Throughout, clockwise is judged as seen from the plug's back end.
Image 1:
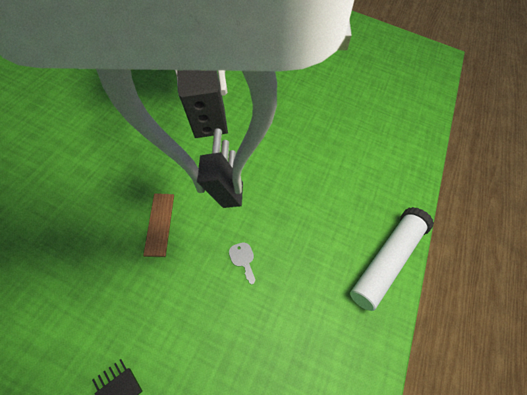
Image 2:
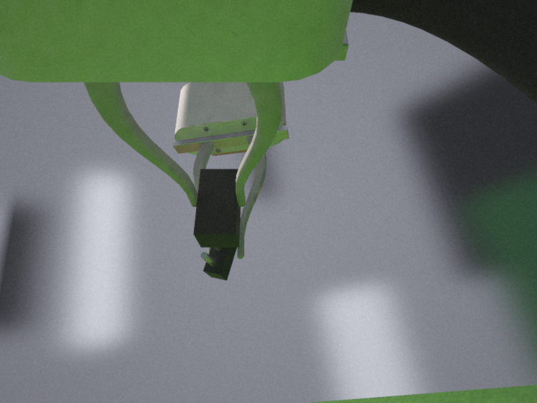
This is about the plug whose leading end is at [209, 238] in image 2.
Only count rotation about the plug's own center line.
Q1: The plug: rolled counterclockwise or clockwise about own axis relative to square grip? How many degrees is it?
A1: counterclockwise, 16.0 degrees
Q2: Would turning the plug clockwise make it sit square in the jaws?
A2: yes
